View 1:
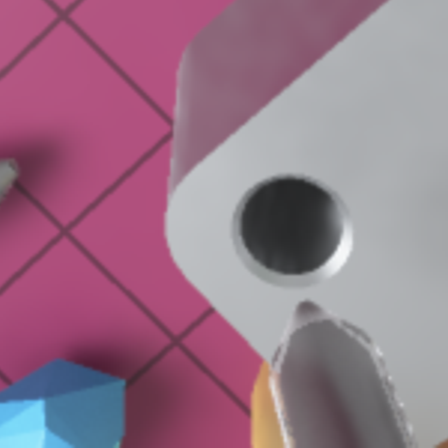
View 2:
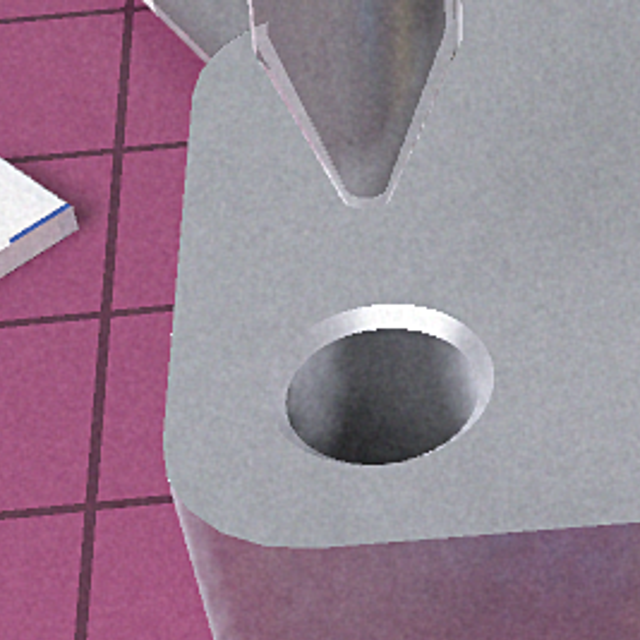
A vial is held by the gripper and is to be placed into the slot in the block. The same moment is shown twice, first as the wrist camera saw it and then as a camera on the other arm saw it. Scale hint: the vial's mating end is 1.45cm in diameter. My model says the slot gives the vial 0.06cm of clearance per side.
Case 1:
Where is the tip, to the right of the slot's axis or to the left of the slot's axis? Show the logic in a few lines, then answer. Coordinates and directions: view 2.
Tip at [366, 195], slot at [380, 382]
Gap along the axis ≈ 19.2 mm
Pushed straight in, it lands at [395, 381]
Its miss has a component of 15.5 px to the right
Scale that way ≈ 12.41 px/mm
Offset = 15.5 / 12.41 = 1.2 mm
Final answer: Right
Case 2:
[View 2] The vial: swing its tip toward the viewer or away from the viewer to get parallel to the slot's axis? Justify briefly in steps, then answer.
If it were straight, the vial would be seen about 51° from end-on
It's seen about 56° from end-on
Its tail end leans 56 - 51 = 5° away from the viewer, so its tip points toward the viewer
Final answer: Away
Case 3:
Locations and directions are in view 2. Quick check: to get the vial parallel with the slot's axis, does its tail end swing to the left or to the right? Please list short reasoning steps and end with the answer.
Tip at [366, 195]
10 mm back along its center line: [359, 75]
If it were straight, that would be at [348, 83]
The difference has a component of 11.8 px to the right
At about 14.25 px/mm, that's 11.8 / 14.25 = 0.8 mm
Its tail end leans asin(0.8 / 10) = 5° that way, so its tip points to the left
Final answer: Left
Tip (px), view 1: [306, 313]
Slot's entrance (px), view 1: [292, 231]
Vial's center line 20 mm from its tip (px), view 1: [338, 411]
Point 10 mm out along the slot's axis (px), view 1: [296, 268]
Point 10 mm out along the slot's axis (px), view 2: [364, 289]
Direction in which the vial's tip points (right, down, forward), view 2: [-0.02, 0.72, 0.69]
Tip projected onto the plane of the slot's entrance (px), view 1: [297, 237]
